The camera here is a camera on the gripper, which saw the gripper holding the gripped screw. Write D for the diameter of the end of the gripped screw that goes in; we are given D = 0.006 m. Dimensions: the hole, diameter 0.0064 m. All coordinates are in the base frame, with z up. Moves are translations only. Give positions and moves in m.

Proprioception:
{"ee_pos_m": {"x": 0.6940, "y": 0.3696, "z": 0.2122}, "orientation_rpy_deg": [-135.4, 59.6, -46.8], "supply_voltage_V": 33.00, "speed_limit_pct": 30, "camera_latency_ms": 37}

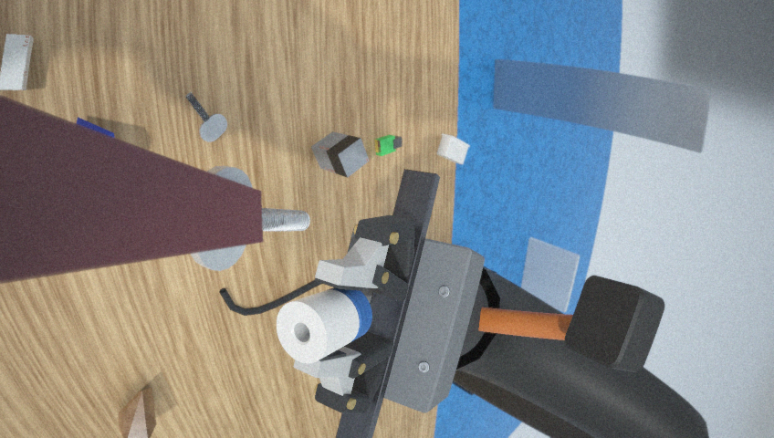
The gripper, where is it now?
{"x": 0.6940, "y": 0.3696, "z": 0.2122}
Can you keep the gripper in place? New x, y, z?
{"x": 0.6940, "y": 0.3696, "z": 0.2122}
